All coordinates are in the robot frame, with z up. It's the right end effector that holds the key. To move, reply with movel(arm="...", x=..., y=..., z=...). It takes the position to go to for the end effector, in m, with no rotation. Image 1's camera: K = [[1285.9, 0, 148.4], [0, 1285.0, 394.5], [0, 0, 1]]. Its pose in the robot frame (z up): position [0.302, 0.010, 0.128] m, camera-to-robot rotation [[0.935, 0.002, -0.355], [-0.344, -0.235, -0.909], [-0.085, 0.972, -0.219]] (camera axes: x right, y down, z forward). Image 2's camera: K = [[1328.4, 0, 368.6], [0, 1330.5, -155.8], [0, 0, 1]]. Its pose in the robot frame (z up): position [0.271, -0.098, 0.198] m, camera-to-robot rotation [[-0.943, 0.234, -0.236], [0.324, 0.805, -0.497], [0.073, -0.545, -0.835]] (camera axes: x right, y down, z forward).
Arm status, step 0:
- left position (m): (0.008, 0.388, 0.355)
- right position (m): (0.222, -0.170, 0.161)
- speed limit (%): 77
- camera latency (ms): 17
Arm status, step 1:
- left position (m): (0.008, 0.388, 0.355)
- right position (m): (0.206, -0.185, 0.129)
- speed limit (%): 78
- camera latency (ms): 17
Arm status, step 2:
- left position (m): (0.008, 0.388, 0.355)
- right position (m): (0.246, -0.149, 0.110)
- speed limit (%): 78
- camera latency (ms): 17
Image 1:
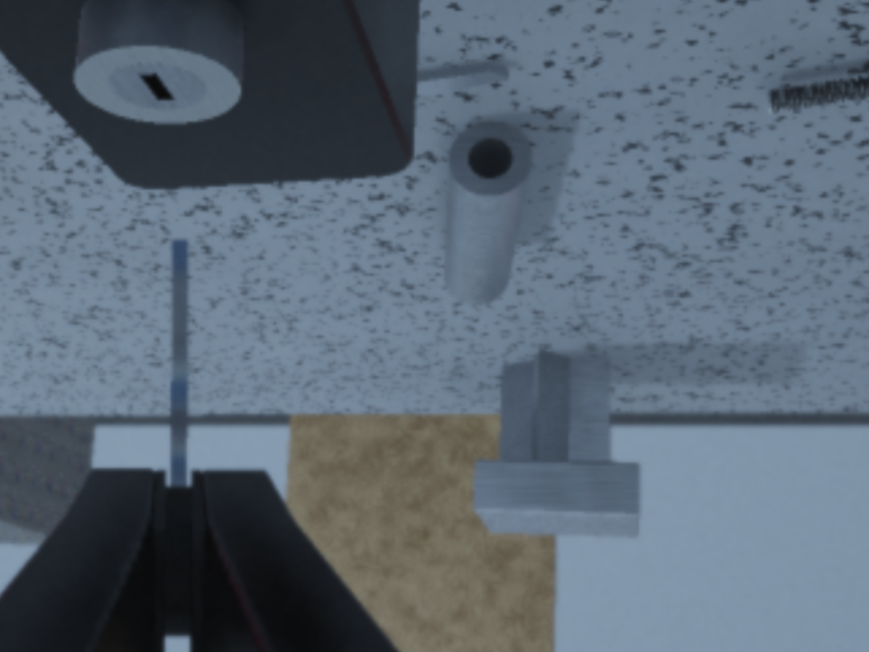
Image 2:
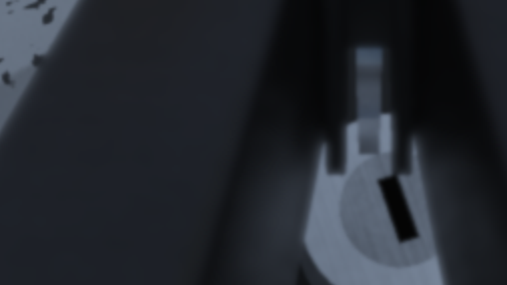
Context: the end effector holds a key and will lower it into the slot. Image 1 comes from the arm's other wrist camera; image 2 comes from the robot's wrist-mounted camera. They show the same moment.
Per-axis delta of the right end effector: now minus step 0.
(0.024, 0.021, -0.051)

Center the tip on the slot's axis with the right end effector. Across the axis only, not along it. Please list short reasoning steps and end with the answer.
Now at (0.246, -0.149, 0.110)
Move by (-0.005, 0.001, 0.000)
x: 0.246 - 0.005 = 0.241
y: -0.149 + 0.001 = -0.148
z: 0.110 + 0.000 = 0.110
Final answer: movel(arm="right", x=0.241, y=-0.148, z=0.110)
